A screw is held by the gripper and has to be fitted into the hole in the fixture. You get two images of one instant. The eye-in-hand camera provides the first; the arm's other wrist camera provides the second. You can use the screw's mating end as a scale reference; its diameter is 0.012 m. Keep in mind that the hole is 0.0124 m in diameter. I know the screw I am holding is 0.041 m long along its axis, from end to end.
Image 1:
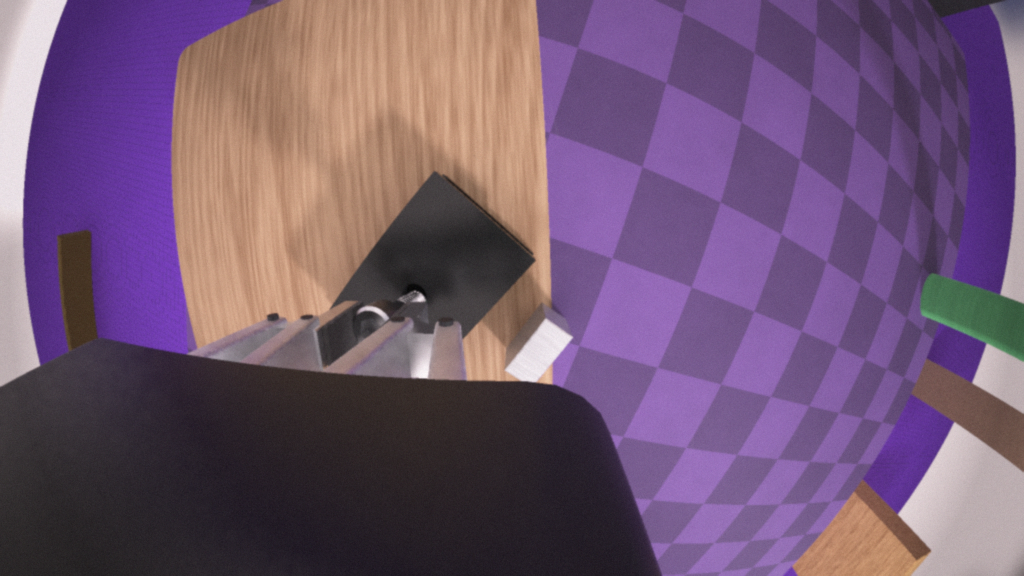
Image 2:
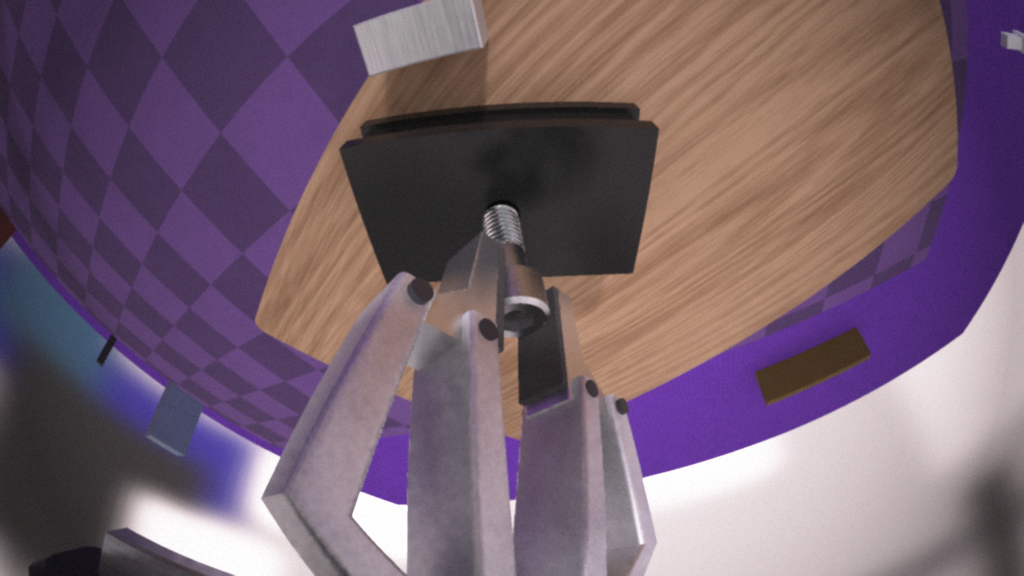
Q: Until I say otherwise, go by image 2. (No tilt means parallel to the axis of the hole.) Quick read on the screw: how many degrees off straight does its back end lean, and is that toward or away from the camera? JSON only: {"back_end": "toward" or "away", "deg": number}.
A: {"back_end": "away", "deg": 7}

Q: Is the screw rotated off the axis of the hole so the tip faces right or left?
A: Left

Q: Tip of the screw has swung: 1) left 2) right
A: 1

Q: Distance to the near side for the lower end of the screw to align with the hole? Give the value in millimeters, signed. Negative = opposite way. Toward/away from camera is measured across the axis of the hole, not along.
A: -3

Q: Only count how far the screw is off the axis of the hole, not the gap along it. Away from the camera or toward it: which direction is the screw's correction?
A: Away from the camera.
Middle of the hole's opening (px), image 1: [414, 296]
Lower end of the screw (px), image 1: [416, 303]
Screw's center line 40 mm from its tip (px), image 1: [372, 330]
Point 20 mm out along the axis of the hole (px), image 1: [401, 307]
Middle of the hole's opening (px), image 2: [502, 215]
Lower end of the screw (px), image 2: [500, 217]
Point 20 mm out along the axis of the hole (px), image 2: [501, 251]
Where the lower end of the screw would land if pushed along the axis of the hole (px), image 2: [500, 207]
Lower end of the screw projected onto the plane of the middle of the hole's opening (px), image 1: [419, 299]

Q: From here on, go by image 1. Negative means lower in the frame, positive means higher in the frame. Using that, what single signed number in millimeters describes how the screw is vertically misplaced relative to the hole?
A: -2 mm

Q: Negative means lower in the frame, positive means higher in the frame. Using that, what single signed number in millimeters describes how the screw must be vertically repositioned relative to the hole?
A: +2 mm

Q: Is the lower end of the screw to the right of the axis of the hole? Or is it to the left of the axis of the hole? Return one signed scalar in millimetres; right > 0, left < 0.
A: 3

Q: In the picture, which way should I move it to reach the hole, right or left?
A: left
